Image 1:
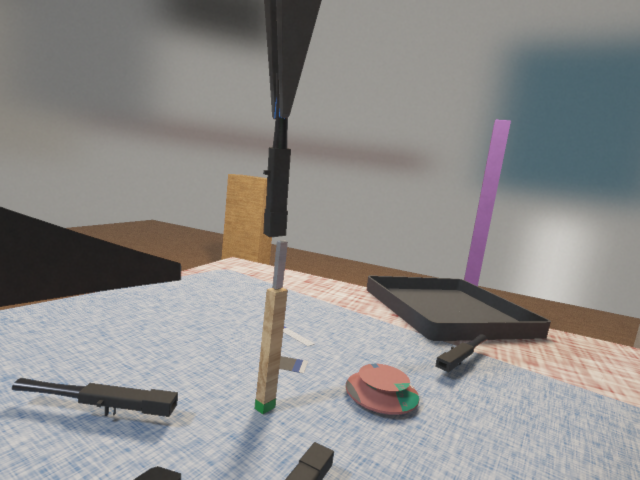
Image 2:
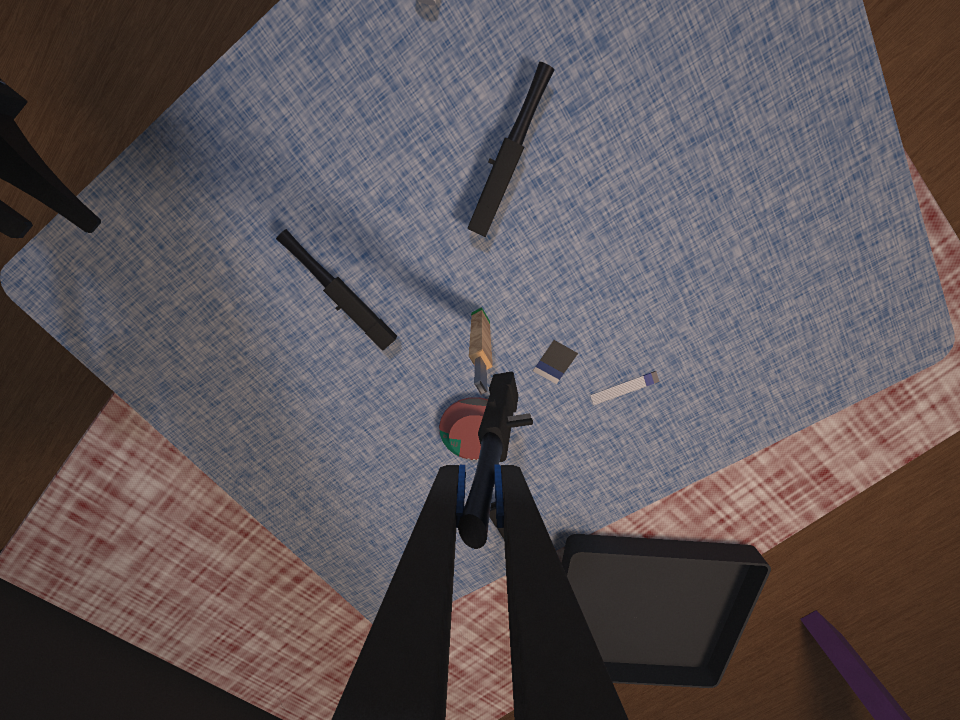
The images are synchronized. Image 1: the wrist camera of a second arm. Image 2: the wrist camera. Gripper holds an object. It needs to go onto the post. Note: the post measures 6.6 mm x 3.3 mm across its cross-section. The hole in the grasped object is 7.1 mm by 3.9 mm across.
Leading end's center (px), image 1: (274, 234)
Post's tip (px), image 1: (282, 240)
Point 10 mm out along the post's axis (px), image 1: (284, 224)
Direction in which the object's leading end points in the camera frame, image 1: [-0.10, 0.94, 0.33]
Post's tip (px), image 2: (480, 388)
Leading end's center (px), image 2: (505, 385)
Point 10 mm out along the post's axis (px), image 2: (480, 398)
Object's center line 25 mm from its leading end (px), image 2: (500, 407)
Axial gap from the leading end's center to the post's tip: 1.3 mm
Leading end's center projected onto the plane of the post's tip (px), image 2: (505, 384)
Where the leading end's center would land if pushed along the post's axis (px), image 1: (274, 236)

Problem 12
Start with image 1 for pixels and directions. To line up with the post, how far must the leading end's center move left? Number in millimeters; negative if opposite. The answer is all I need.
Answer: -5.3

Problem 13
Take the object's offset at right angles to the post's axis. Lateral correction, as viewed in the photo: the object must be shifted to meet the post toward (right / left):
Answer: Right

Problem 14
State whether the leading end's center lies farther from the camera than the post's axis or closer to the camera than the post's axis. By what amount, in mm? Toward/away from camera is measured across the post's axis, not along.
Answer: 10.3 mm farther

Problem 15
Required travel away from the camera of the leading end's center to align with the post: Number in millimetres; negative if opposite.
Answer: -10.3

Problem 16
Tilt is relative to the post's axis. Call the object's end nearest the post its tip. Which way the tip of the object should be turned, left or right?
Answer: It should be turned to the left.

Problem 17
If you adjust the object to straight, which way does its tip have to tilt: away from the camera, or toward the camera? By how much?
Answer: Toward the camera, 9 degrees

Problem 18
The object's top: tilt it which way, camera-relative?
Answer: Away from the camera.

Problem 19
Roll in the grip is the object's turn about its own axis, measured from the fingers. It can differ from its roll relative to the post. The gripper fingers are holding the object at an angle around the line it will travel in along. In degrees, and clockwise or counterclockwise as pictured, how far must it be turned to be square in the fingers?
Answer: 13 degrees, clockwise

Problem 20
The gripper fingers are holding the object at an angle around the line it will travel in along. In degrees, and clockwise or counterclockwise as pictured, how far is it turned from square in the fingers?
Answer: 13 degrees, counterclockwise

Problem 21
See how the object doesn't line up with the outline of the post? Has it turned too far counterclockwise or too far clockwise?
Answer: clockwise

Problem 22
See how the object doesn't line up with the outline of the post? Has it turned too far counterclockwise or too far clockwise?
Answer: clockwise
